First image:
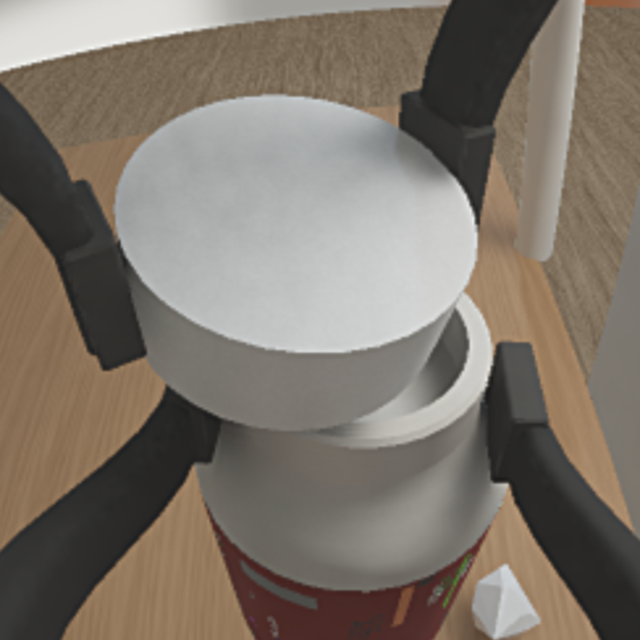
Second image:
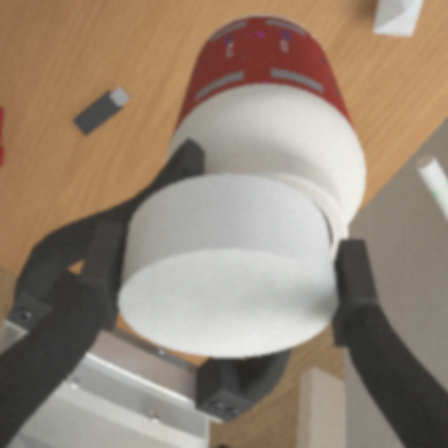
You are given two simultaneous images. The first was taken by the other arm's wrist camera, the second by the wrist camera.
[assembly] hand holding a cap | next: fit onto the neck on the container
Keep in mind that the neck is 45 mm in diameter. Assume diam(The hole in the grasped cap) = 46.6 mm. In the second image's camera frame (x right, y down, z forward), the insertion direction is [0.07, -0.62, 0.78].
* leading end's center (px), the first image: (284, 289)
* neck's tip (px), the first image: (359, 332)
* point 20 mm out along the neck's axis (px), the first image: (365, 237)
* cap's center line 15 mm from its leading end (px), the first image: (296, 223)
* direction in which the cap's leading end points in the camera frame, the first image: [-0.19, 0.58, 0.79]
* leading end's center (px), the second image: (228, 243)
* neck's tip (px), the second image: (266, 243)
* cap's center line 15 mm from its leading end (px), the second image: (228, 295)
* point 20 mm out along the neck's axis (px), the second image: (266, 297)
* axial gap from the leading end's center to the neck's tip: 8.9 mm
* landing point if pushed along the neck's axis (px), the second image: (230, 221)
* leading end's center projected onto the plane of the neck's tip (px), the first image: (286, 329)
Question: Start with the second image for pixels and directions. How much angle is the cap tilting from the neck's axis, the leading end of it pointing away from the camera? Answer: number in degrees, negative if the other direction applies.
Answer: -12
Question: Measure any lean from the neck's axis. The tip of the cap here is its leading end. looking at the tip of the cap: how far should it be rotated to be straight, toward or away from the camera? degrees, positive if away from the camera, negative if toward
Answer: +12°
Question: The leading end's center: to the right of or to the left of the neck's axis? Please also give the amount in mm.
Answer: left, 9.9 mm
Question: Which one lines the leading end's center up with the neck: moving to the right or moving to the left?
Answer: right
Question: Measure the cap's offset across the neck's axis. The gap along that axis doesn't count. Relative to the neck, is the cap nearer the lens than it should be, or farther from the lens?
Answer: Nearer
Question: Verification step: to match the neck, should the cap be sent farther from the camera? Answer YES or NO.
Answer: YES
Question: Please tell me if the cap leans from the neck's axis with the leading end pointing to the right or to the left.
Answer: left
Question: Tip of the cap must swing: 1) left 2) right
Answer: 2
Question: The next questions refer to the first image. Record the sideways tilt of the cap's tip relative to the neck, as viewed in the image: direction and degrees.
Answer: Left, 9°
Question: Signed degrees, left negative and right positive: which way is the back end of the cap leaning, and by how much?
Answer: +9°
